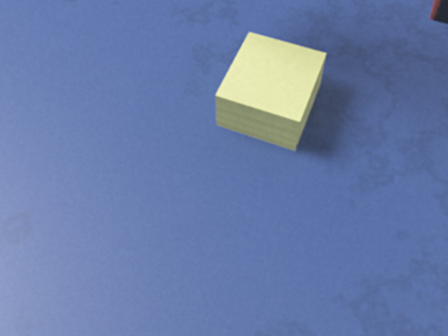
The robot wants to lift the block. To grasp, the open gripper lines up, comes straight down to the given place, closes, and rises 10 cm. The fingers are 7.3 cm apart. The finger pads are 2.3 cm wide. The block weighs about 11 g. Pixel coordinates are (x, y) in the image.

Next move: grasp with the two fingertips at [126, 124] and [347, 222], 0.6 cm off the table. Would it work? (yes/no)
no
